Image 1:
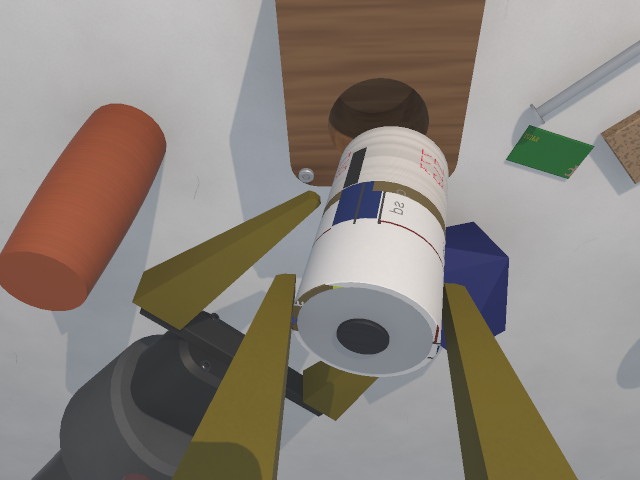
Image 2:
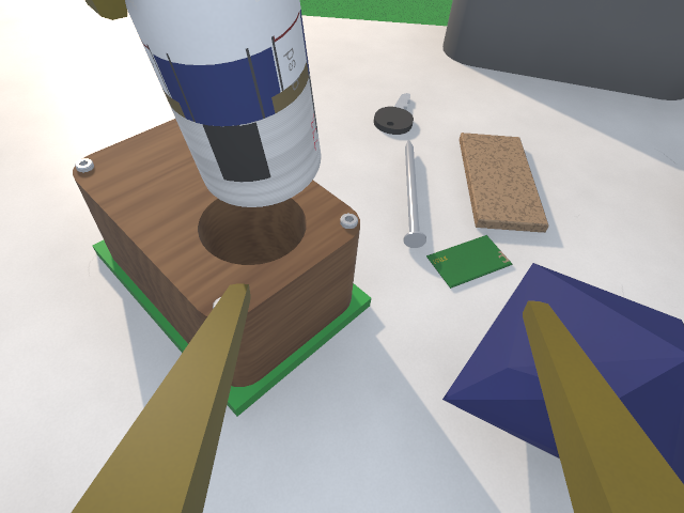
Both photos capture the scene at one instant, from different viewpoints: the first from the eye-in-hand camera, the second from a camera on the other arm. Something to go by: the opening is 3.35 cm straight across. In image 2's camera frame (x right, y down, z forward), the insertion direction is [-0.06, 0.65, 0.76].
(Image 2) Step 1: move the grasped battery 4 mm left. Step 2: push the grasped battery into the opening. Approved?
Not yet. Tilt the grasped battery's tail end 8 deg right and 5 deg farther from the camera, pivoting on its tip. Then make that move, and slide it straight in.
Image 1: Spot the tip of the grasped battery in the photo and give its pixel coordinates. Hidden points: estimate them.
(392, 173)
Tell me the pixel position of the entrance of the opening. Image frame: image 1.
(378, 125)
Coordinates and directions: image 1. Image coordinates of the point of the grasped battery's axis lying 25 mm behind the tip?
(382, 227)
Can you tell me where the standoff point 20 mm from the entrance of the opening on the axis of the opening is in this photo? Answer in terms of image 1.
(380, 159)
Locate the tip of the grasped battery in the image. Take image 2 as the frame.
(261, 162)
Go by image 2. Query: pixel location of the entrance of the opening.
(252, 223)
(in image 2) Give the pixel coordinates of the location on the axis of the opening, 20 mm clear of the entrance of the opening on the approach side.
(246, 173)
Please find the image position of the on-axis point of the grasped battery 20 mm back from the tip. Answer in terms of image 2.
(244, 102)
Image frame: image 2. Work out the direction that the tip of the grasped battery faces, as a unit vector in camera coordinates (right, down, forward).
[0.06, 0.56, 0.83]
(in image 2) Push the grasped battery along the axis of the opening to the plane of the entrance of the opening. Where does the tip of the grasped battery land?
(267, 222)
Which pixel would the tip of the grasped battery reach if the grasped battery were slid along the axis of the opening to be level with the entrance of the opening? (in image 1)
(388, 132)
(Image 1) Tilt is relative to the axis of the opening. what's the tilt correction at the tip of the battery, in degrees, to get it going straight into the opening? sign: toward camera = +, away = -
+2°
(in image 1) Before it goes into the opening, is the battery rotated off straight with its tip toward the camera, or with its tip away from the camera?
It's rotated with its tip away from the camera.
